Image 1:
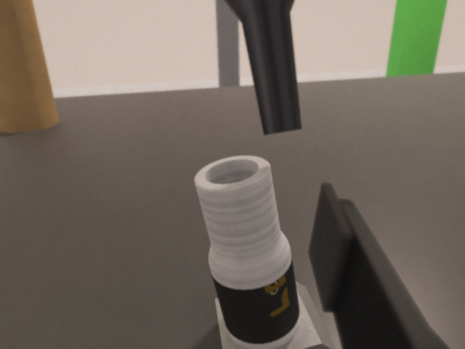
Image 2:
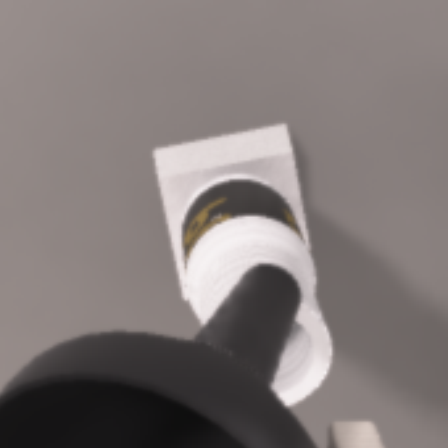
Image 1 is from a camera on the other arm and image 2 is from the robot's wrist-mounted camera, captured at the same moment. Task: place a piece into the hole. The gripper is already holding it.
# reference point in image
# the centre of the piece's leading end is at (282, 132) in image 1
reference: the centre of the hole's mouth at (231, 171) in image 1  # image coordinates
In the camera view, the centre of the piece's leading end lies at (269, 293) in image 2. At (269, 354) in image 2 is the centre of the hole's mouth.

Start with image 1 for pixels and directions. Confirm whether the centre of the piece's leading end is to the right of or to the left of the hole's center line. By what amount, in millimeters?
17.7 mm right
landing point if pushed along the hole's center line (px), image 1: (286, 160)
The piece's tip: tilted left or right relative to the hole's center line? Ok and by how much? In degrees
1° left
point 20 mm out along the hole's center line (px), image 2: (283, 412)
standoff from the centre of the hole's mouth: 9.6 mm
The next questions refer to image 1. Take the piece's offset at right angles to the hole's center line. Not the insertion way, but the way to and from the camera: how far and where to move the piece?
0.8 mm closer to the camera
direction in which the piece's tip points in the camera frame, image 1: [0.16, 0.98, 0.08]
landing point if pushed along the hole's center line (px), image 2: (263, 271)
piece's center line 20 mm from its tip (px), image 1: (272, 66)
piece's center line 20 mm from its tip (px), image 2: (241, 345)
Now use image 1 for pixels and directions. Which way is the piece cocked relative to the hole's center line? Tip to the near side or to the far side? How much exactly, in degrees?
20° to the near side
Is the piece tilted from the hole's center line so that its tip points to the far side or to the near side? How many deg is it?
20° to the near side
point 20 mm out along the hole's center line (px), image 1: (219, 110)
